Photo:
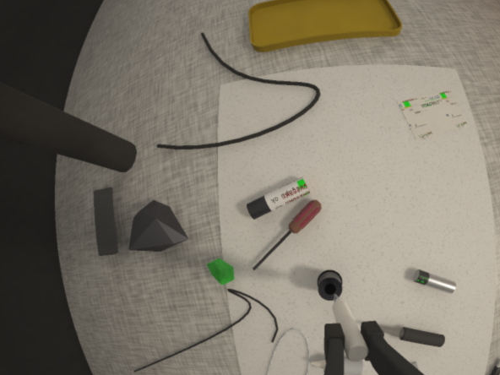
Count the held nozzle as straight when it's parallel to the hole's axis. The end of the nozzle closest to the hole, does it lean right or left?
It leans left.
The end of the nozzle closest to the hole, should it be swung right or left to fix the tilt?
It should be swung right.
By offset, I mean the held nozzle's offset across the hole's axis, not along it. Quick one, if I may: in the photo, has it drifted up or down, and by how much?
Down, 2 mm
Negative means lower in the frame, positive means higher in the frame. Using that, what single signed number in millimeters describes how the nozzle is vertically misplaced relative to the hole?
-2 mm
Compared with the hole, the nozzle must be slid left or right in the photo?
Left
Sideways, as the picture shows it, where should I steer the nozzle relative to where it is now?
Further left
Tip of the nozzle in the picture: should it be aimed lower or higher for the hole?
lower
